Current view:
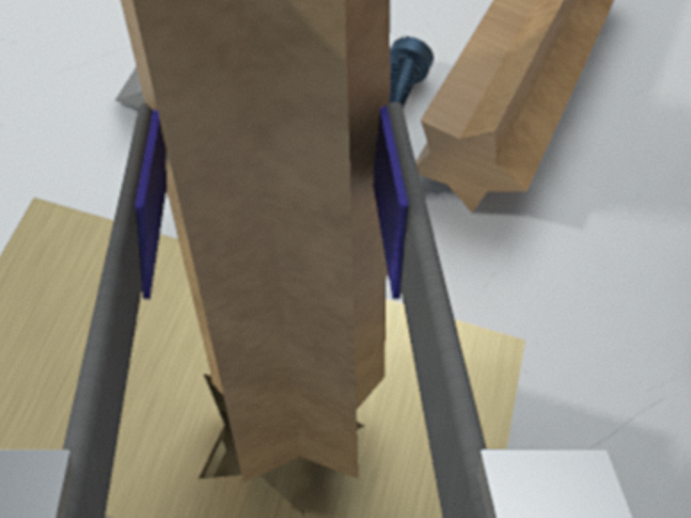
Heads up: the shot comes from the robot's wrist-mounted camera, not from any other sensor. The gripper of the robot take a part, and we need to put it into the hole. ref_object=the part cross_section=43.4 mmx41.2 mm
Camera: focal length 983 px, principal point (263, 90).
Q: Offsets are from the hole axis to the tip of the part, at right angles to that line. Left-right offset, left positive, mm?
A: -6.1 mm
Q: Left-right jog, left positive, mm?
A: 6.1 mm
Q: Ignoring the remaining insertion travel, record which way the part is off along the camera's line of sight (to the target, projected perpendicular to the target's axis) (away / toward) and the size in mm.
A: Away, 0.8 mm
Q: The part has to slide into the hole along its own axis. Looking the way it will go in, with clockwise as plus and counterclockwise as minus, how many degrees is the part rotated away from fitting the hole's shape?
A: -18°
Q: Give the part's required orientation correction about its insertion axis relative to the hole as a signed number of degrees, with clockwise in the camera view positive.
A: 18°
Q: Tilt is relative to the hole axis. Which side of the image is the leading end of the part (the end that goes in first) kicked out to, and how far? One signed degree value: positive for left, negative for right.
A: -5°
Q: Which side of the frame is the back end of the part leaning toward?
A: Left
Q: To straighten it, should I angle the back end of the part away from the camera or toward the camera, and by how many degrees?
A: Toward the camera, 4 degrees
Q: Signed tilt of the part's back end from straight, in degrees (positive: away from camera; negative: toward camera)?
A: +4°
